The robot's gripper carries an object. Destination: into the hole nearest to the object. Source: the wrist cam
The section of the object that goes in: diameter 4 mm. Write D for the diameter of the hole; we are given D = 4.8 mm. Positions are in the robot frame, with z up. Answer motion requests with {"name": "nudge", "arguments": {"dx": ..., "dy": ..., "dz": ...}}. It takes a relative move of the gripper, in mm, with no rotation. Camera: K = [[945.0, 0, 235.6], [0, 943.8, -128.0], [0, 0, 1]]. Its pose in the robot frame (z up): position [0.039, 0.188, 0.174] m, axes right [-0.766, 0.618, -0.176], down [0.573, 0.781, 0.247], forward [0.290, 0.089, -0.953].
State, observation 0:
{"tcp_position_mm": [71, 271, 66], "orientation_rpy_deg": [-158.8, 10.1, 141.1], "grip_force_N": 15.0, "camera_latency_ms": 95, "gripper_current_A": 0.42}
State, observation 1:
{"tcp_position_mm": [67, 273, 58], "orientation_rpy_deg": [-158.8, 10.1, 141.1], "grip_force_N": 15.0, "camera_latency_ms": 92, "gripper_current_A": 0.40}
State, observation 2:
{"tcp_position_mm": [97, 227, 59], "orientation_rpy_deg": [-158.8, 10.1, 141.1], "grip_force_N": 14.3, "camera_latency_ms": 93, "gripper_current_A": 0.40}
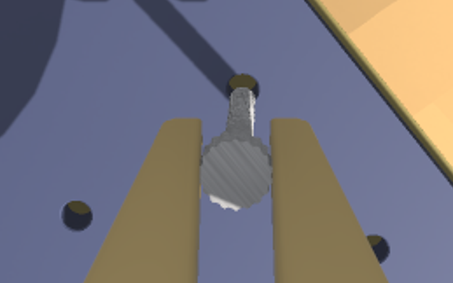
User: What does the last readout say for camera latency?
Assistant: 93 ms
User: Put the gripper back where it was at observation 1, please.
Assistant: {"name": "nudge", "arguments": {"dx": -30, "dy": 46, "dz": -1}}
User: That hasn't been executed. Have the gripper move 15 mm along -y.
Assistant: {"name": "nudge", "arguments": {"dx": 0, "dy": -15, "dz": 0}}
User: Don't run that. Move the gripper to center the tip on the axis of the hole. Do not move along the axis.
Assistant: {"name": "nudge", "arguments": {"dx": -1, "dy": -1, "dz": 0}}
